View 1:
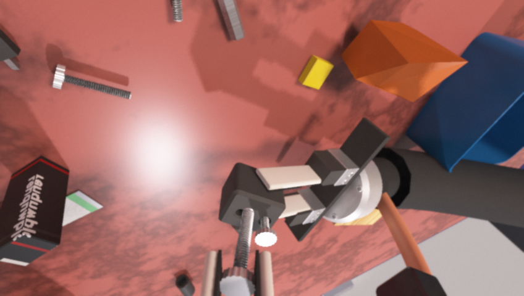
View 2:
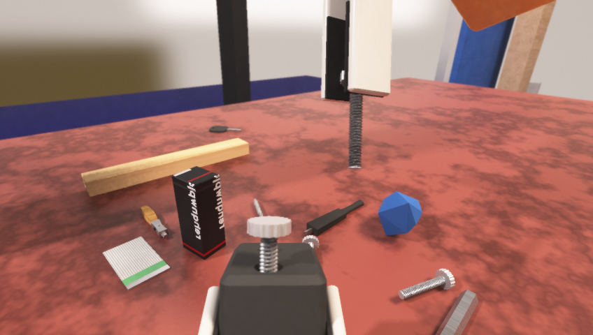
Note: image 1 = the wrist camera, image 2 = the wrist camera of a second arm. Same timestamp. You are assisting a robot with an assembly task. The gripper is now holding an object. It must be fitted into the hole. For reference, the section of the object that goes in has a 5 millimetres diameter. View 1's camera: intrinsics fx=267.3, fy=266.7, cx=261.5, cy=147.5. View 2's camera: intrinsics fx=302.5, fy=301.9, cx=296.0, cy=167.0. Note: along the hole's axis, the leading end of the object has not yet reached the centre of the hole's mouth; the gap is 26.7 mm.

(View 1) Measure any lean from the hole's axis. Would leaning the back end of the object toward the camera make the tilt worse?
Yes
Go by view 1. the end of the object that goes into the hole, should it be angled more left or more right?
left
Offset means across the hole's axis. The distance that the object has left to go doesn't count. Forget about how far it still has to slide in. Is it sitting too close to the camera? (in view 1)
Yes
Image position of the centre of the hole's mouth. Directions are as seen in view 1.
x=240, y=214
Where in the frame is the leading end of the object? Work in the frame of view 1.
x=248, y=211
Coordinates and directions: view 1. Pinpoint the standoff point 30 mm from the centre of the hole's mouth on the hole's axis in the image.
x=238, y=260
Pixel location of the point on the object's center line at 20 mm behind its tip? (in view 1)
x=242, y=249
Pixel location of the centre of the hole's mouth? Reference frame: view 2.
x=270, y=249
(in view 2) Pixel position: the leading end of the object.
x=354, y=168
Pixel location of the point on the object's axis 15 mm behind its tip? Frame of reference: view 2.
x=355, y=127
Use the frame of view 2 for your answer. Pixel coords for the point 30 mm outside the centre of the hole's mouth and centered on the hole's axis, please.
x=271, y=157
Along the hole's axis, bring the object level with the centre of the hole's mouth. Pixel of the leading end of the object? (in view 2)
x=352, y=242
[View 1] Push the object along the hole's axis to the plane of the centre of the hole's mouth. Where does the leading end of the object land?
x=248, y=173
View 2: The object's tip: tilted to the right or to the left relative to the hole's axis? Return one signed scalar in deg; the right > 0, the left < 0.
-0.9
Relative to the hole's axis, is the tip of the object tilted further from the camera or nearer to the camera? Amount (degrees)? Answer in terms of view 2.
7.7° nearer
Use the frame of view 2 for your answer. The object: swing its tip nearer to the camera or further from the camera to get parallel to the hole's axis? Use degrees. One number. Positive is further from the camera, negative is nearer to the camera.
7.7
